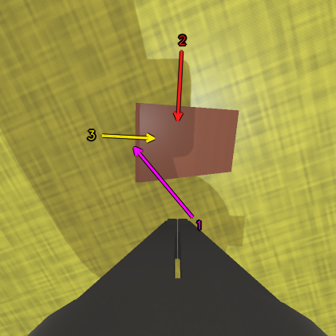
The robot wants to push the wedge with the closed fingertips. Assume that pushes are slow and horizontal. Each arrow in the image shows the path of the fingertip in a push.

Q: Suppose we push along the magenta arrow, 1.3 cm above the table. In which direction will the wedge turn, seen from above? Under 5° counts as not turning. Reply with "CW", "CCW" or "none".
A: CW
